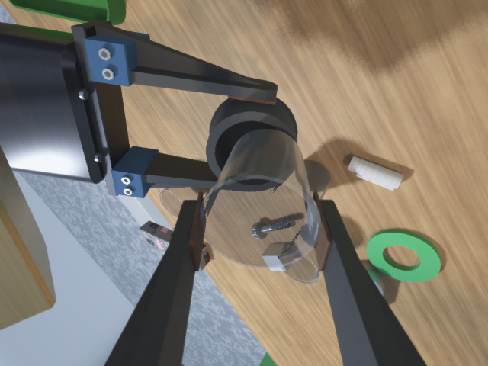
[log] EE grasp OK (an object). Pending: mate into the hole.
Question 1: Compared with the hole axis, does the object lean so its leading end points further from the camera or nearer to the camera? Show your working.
If it were straight, the object would be seen about 33° from end-on
It's seen about 29° from end-on
Its tail end leans 33 - 29 = 4° nearer to the camera, so its leading end points further from the camera
Answer: further

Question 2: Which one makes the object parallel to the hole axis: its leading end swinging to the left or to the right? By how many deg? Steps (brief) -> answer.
Leading end at (266, 162)
30 mm back along its center line: (261, 201)
If it were straight, that would be at (267, 205)
The difference has a component of 5.8 px to the left
At about 2.68 px/mm, that's 5.8 / 2.68 = 2.2 mm
Its tail end leans asin(2.2 / 30) = 4° that way, so its leading end points to the right
Answer: 4 deg left

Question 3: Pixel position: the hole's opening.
(251, 155)

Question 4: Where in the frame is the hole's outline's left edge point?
(214, 154)

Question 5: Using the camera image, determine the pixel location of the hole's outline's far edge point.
(251, 185)

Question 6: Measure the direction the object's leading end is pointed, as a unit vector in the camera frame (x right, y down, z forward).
[0.12, -0.54, 0.83]

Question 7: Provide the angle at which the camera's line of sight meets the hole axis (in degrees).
31

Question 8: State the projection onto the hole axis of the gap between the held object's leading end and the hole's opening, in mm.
6.8

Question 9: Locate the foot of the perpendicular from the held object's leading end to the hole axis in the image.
(251, 163)

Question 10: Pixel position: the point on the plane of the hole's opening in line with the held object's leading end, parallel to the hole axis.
(266, 154)
